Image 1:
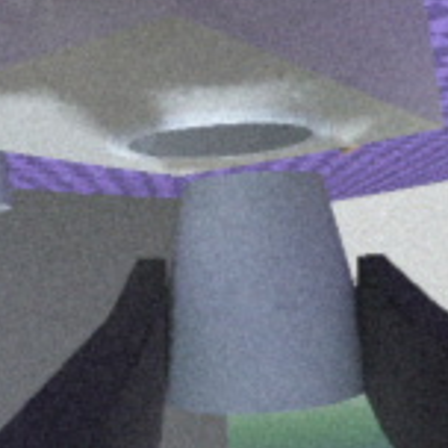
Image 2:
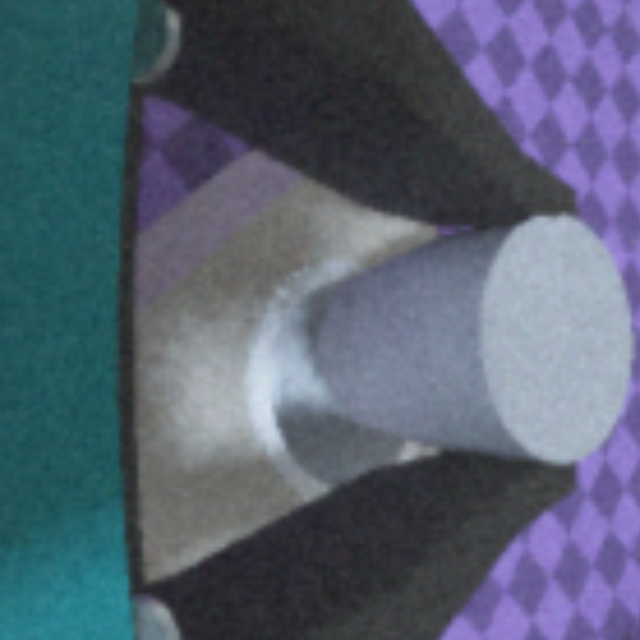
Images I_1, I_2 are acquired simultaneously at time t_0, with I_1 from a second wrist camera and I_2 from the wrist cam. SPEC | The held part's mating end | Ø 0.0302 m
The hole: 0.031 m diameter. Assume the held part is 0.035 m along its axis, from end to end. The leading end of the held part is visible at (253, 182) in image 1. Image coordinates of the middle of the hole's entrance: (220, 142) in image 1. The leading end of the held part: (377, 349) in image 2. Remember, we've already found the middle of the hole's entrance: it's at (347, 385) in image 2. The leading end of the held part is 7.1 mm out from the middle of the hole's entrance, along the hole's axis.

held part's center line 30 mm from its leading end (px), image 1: (264, 364)
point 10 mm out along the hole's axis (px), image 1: (224, 202)
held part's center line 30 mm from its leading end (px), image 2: (531, 339)
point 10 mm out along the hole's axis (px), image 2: (392, 382)
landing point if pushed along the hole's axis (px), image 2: (345, 352)
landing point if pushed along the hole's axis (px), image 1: (249, 140)

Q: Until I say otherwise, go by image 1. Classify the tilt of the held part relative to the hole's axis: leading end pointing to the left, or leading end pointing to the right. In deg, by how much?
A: right, 1.0°

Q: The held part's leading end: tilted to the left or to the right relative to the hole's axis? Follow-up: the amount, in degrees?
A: right, 1.0°

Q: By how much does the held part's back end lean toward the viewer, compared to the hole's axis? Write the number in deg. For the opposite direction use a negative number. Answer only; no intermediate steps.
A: 1.4
